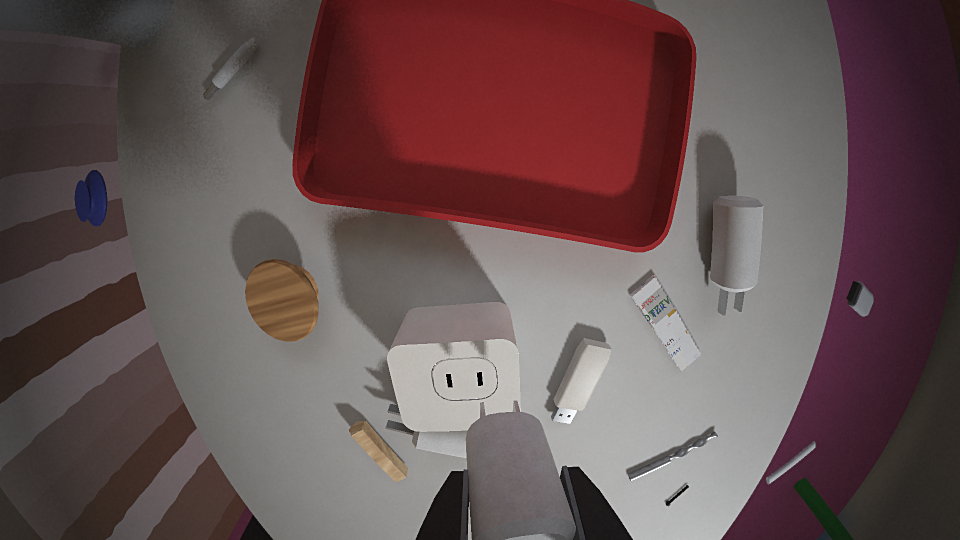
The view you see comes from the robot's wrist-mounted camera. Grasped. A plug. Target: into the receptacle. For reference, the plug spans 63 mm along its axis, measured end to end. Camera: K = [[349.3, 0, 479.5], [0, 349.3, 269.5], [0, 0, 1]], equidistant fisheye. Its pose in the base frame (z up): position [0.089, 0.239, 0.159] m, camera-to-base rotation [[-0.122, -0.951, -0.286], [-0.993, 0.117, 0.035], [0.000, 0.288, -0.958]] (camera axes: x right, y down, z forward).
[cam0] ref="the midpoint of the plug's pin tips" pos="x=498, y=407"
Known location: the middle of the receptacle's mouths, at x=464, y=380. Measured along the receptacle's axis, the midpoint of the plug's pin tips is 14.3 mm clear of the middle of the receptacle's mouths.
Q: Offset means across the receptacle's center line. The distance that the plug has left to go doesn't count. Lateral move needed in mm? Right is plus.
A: -13.3 mm
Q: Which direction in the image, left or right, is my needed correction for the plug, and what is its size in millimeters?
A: Left, 13.3 mm
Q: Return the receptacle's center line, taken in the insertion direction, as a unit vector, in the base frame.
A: [0.00, 0.00, -1.00]
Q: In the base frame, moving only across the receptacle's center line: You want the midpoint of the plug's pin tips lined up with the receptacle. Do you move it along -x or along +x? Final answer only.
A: +x
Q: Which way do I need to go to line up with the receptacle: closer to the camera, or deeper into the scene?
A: Closer to the camera.
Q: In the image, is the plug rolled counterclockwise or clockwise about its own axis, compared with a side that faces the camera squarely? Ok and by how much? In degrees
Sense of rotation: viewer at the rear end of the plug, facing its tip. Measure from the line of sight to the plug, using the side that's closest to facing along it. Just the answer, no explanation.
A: Clockwise, 10°
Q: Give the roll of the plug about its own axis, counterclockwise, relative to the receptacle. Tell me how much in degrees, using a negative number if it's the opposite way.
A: -5
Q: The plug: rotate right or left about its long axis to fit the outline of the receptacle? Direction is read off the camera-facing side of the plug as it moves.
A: Left
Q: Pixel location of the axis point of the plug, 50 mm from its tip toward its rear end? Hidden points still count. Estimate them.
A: x=518, y=514
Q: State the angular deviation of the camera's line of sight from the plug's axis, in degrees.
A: 40°
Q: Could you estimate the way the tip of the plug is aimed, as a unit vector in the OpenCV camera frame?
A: [-0.07, -0.28, 0.96]
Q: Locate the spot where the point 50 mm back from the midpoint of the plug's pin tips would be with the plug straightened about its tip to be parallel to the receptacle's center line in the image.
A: x=505, y=515
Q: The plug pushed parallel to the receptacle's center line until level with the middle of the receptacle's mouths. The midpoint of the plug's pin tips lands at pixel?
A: x=496, y=385
